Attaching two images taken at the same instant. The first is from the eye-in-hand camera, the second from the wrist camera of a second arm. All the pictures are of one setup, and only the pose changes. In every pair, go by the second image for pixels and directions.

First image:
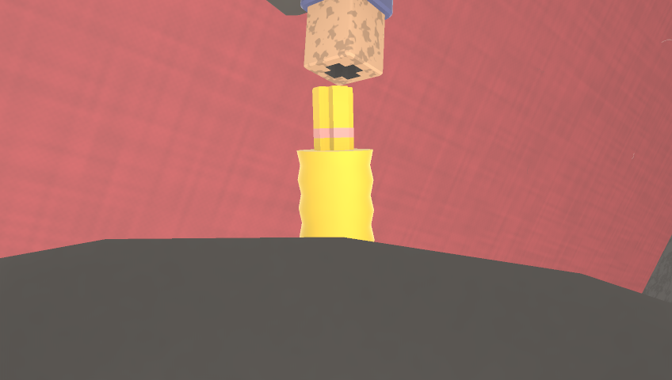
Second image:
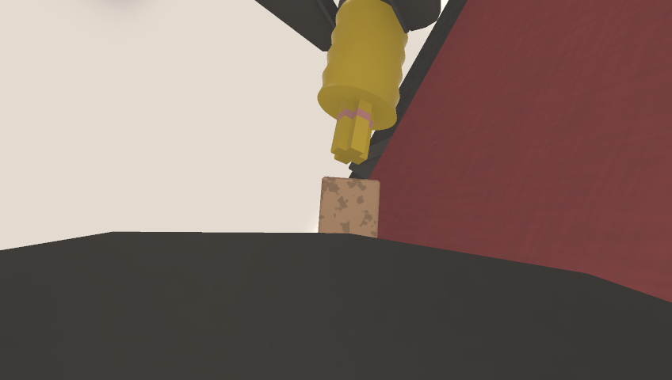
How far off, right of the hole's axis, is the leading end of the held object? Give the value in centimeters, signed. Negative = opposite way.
-0.06

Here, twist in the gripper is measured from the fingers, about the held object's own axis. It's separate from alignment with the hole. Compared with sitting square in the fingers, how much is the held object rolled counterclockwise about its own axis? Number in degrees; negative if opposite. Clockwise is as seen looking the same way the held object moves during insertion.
-26

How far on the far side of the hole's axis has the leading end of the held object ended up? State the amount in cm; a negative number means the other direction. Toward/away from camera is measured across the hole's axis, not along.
-0.40
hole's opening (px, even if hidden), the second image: (349, 183)
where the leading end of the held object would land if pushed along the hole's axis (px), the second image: (347, 179)
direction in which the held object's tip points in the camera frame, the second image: [-0.17, 0.89, -0.42]

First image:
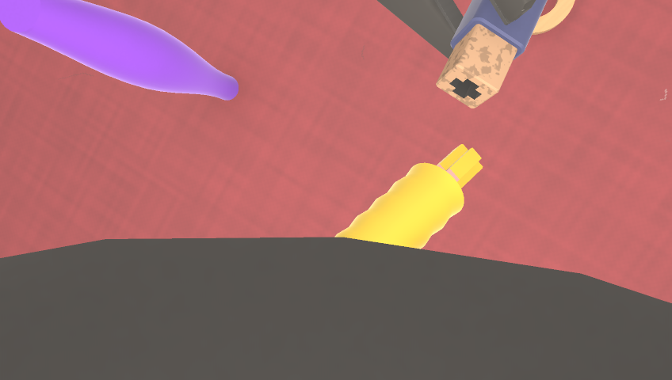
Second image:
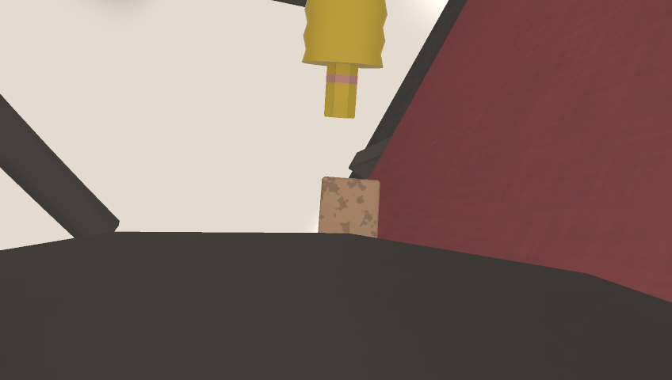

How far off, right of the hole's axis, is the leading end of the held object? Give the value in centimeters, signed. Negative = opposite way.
-0.33

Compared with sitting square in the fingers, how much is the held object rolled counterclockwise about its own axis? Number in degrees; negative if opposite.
-18

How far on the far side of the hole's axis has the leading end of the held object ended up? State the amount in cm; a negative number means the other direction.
0.67
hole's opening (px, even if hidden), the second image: (349, 183)
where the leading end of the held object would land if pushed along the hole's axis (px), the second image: (334, 188)
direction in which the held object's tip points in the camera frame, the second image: [-0.06, 0.98, 0.18]

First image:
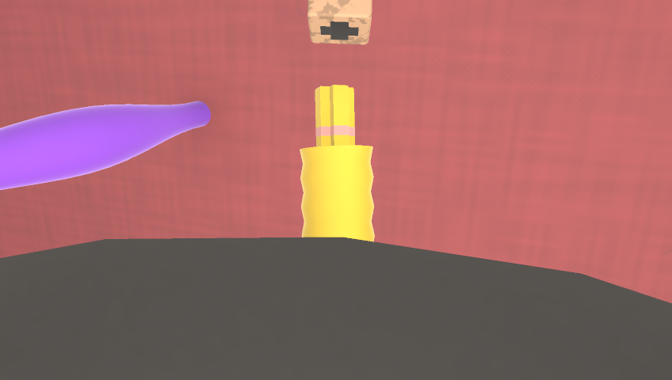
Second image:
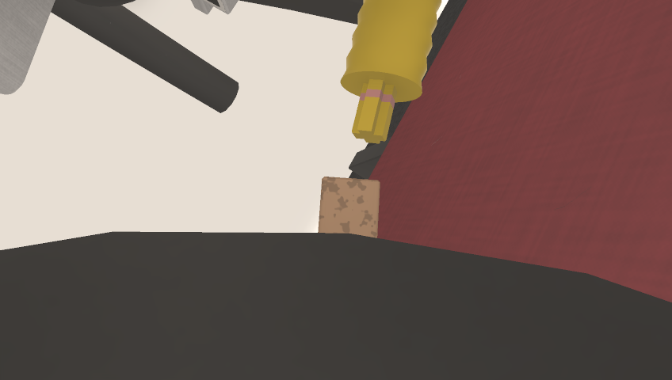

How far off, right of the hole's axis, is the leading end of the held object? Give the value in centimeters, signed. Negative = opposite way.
0.33

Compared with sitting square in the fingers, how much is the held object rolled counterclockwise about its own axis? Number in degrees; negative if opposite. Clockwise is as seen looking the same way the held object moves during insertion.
-22

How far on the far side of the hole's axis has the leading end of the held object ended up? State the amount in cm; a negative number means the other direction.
-0.04
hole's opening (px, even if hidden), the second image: (349, 183)
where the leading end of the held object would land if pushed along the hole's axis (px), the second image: (365, 184)
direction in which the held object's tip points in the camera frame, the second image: [-0.24, 0.94, -0.23]

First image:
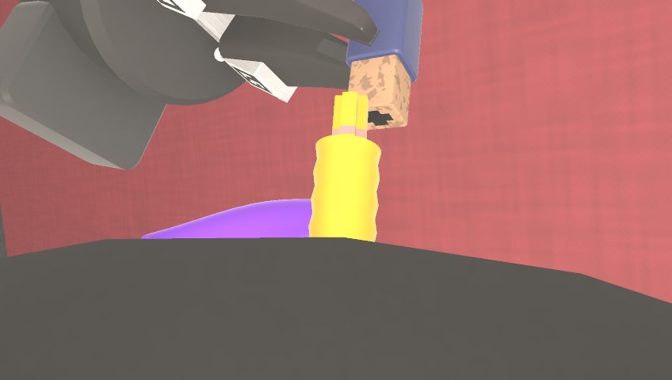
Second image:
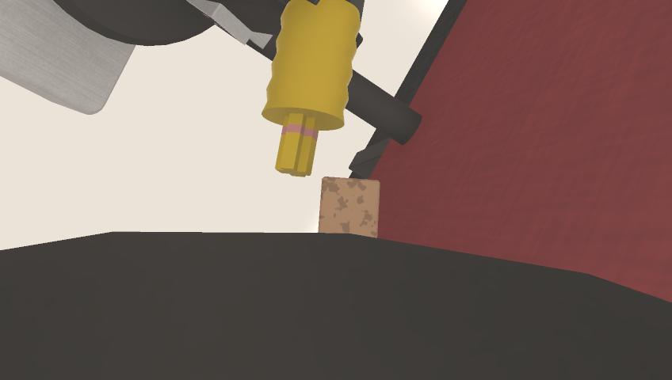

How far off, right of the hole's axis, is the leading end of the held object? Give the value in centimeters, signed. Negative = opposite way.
-1.21

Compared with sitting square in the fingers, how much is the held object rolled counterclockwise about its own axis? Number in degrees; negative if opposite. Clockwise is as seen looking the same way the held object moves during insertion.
9

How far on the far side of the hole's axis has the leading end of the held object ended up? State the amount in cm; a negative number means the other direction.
-0.05
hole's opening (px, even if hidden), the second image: (349, 183)
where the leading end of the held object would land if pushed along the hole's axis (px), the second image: (292, 178)
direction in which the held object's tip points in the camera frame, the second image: [-0.16, 0.97, -0.19]

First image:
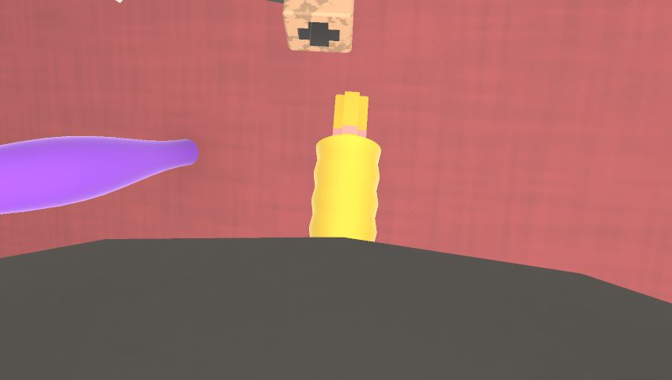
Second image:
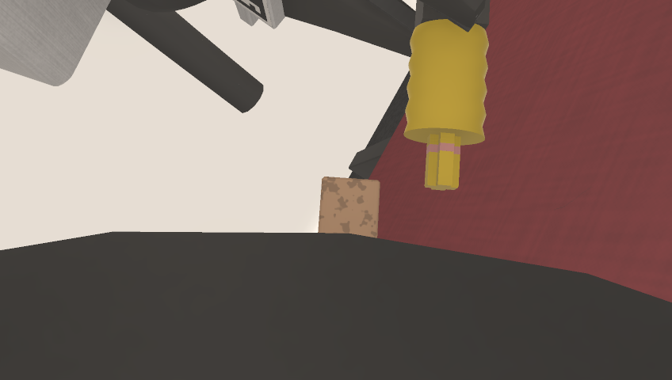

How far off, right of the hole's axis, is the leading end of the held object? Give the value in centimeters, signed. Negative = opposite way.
1.97

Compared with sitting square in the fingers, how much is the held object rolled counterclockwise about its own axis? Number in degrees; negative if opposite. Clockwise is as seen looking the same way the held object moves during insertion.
0

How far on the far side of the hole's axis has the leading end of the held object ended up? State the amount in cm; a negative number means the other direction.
0.93
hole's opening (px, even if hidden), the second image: (349, 183)
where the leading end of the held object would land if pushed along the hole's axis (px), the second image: (440, 195)
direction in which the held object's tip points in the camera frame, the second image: [-0.09, 0.98, -0.16]
